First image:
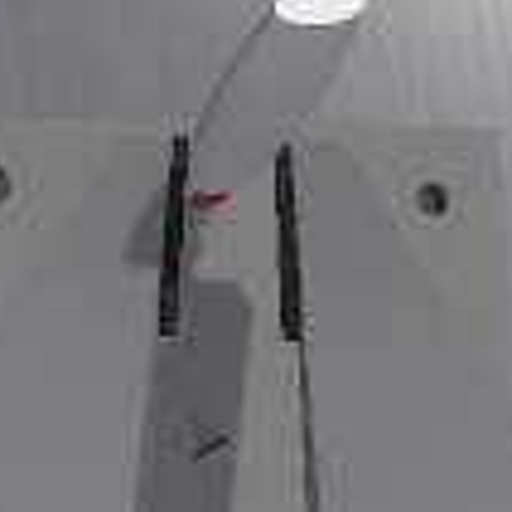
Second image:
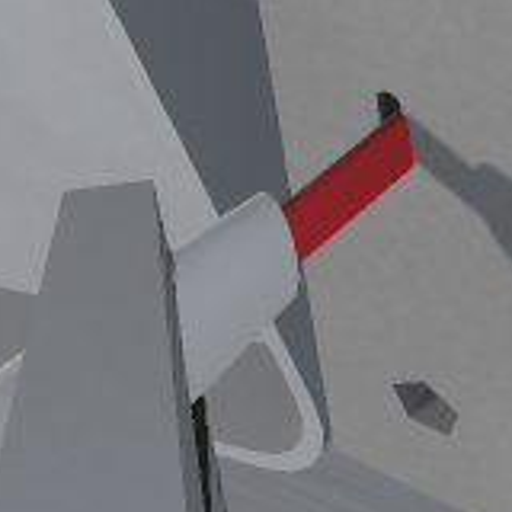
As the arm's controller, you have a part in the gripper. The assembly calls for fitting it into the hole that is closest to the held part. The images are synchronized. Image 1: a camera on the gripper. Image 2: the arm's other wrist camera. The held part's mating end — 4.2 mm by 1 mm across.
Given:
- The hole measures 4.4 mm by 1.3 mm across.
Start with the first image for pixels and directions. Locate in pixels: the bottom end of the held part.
(204, 201)
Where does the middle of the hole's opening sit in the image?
(210, 192)
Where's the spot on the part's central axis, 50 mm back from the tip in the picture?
(264, 98)
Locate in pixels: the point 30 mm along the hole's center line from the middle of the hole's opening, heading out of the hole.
(207, 170)
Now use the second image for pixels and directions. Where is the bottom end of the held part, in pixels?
(404, 139)
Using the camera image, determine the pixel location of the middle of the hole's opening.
(390, 120)
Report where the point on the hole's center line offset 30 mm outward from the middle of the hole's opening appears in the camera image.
(121, 476)
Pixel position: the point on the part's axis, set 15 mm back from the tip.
(252, 266)
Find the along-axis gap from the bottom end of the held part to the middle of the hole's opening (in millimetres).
0 mm
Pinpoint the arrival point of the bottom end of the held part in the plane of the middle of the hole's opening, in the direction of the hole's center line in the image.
(408, 134)
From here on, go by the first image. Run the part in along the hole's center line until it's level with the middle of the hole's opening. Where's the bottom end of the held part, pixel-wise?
(204, 202)
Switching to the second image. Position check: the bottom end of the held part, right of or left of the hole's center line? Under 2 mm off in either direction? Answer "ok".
ok
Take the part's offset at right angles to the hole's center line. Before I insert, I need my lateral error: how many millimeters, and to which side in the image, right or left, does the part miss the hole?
1 mm, right
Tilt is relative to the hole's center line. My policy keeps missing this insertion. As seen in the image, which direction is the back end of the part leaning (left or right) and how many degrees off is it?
Left, 10 degrees
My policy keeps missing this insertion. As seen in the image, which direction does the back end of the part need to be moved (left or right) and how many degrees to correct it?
Right, 10 degrees
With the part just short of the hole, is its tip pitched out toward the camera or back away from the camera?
Back away from the camera
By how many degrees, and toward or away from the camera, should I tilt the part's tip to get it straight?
3 degrees, toward the camera.
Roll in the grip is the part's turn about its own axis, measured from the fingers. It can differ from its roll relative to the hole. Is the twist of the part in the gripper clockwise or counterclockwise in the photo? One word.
counterclockwise
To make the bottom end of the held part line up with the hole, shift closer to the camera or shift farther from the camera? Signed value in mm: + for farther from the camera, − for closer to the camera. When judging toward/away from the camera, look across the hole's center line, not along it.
0
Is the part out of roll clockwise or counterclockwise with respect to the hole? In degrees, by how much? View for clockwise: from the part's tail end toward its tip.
counterclockwise, 9°
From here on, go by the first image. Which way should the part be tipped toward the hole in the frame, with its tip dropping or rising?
rising
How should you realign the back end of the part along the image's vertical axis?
Tilt it down
